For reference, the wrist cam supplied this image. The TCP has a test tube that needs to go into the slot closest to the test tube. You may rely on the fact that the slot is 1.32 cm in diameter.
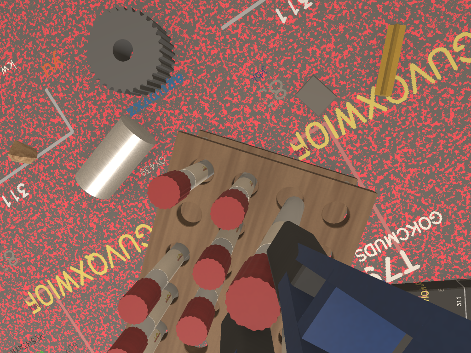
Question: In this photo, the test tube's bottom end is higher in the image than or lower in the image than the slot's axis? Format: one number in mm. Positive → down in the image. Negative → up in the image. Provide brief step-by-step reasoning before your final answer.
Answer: Tip at [294, 205], slot at [290, 199]
Gap along the axis ≈ 2.0 mm
Pushed straight in, it lands at [294, 204]
Its miss has a component of 4.6 px down in the image
Scale that way ≈ 1.98 px/mm
Offset = 4.6 / 1.98 = 2.3 mm
So: 2.3

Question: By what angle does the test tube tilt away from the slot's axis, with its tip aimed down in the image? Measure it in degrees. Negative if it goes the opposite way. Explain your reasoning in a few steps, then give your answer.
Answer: Tip at [294, 205]
50 mm back along its center line: [281, 235]
If it were straight, that would be at [299, 238]
The difference has a component of 2.6 px up in the image
At about 2.77 px/mm, that's 2.6 / 2.77 = 0.9 mm
Its back end leans asin(0.9 / 50) = 1° that way, so its tip points down in the image
So: 1

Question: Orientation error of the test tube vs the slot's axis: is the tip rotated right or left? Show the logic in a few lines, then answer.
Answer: Tip at [294, 205]
50 mm back along its center line: [281, 235]
If it were straight, that would be at [299, 238]
The difference has a component of 17.3 px left
At about 2.92 px/mm, that's 17.3 / 2.92 = 5.9 mm
Its back end leans asin(5.9 / 50) = 7° that way, so its tip points right
So: Right

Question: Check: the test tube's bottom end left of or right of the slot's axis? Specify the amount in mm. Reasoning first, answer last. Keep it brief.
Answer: Tip at [294, 205], slot at [290, 199]
Gap along the axis ≈ 2.0 mm
Pushed straight in, it lands at [294, 204]
Its miss has a component of 4.5 px right
Scale that way ≈ 2.05 px/mm
Offset = 4.5 / 2.05 = 2.2 mm
So: 2.2 mm right
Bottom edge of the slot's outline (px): [289, 212]
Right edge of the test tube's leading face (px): [303, 206]
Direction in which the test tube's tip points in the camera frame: [0.25, -0.12, 0.96]
